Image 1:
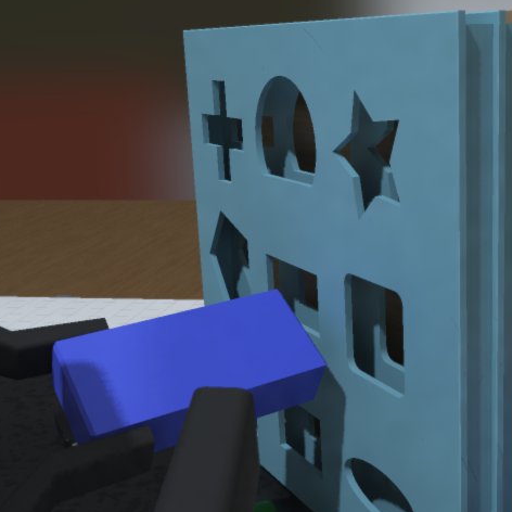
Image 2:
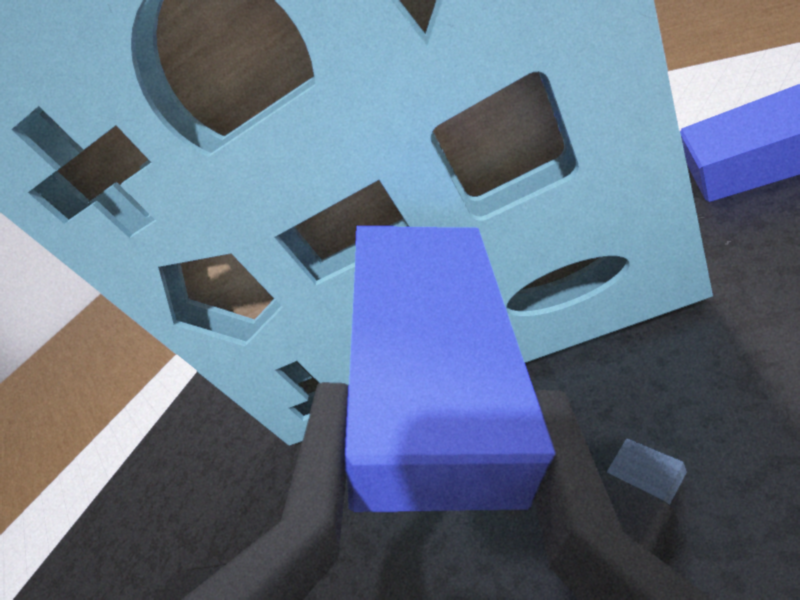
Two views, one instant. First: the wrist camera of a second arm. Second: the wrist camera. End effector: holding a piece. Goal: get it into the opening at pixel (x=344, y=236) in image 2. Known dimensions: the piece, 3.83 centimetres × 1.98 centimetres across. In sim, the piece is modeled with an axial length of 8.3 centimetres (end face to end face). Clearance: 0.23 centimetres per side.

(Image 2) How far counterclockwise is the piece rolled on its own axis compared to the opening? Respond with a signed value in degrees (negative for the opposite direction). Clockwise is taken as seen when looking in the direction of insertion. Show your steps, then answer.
Across its tip, its midline runs from (361, 250) to (469, 251)
Matched to the opening, that would run from (369, 274) to (465, 226)
So it's rolled about 32° clockwise
Answer: -32

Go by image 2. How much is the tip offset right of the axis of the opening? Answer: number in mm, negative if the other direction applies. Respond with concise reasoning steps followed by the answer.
Tip at (415, 251), opening at (344, 236)
Gap along the axis ≈ 9.0 mm
Pushed straight in, it lands at (415, 236)
Its miss has a component of 70.2 px right
Scale that way ≈ 2.9 px/mm
Offset = 70.2 / 2.9 = 24.2 mm
Answer: 24.2

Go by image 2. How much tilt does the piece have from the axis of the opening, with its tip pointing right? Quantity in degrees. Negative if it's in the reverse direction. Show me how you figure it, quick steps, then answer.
Tip at (415, 251)
50 mm back along its center line: (430, 363)
If it were straight, that would be at (419, 363)
The difference has a component of 10.2 px right
At about 4.03 px/mm, that's 10.2 / 4.03 = 2.5 mm
Its back end leans asin(2.5 / 50) = 3° that way, so its tip points left
Answer: -3

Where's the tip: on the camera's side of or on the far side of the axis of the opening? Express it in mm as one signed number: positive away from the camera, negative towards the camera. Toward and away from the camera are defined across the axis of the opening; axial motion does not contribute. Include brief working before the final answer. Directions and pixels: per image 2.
Image 2: tip at (415, 251), opening at (344, 236)
Image 1: tip at (298, 342), opening at (291, 294)
Let g be the gap along the axis, d the offset away from image 2's camera, and s the offset to the right in image 2
s ≈ 24.2 mm
In image 2 it looks 0.2 mm out along the axis: 0.53 g + 0.84 d - 0.12 s = 0.2
In image 1 it looks 1.1 mm out along the axis: 0.9 g + 0.34 d - 0.26 s = 1.1
Solving: g = 9.0 mm, d = -2.0 mm
Answer: -2.0
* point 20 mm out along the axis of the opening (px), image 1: (244, 303)
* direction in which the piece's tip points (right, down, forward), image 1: [0.81, -0.18, 0.56]
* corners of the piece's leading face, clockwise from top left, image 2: (360, 227), (473, 229), (465, 273), (361, 272)
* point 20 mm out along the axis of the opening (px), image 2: (338, 270)
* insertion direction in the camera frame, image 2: [0.02, -0.64, 0.77]
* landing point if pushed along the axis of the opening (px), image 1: (319, 337)

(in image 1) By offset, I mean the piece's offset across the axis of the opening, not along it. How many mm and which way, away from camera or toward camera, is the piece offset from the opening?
15.7 mm toward the camera.

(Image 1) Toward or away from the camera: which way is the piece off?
Toward the camera
